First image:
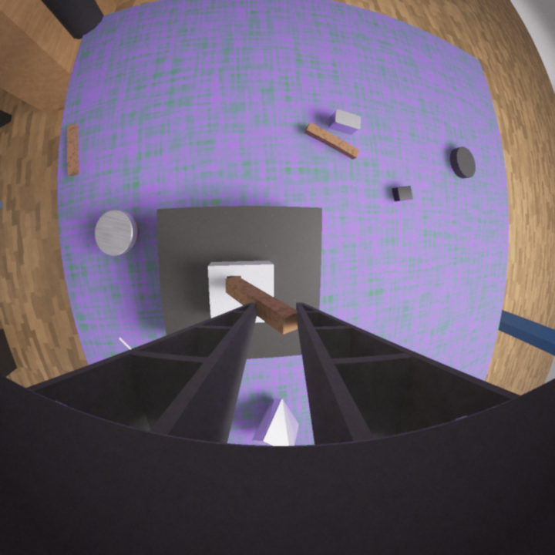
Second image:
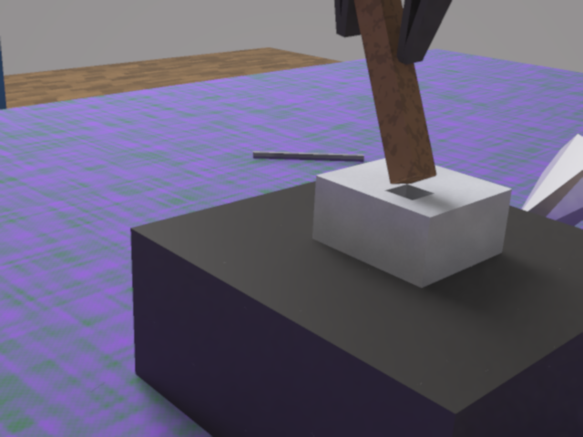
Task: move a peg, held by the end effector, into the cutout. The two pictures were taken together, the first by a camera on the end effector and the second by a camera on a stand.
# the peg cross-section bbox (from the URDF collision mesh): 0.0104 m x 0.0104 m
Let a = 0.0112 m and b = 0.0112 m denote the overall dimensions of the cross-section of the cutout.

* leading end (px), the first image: (231, 284)
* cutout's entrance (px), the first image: (233, 283)
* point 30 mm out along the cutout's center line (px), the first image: (233, 293)
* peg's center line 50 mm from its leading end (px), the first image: (276, 313)
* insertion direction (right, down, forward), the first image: [-0.18, -0.18, 0.97]
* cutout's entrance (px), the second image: (409, 191)
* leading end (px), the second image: (413, 180)
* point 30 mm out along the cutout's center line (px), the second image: (419, 97)
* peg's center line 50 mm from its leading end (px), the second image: (383, 27)
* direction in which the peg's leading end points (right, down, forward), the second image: [0.18, 0.98, -0.12]
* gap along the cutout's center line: 4 mm
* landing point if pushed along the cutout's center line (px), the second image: (412, 193)
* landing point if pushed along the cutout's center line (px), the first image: (231, 282)
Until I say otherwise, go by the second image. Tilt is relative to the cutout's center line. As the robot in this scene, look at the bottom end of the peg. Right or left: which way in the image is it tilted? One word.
right
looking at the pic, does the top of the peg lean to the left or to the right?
left
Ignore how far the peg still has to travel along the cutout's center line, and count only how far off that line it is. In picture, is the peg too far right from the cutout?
Yes
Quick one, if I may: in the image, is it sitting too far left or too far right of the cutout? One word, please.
right
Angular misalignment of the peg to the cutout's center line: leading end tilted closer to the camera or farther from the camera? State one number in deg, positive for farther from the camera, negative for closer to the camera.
-26
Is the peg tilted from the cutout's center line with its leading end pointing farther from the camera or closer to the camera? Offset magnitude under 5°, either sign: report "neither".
closer
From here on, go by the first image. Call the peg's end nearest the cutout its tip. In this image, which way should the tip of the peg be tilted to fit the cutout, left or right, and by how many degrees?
Right, 29 degrees
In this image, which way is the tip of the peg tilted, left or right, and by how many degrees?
Left, 29 degrees
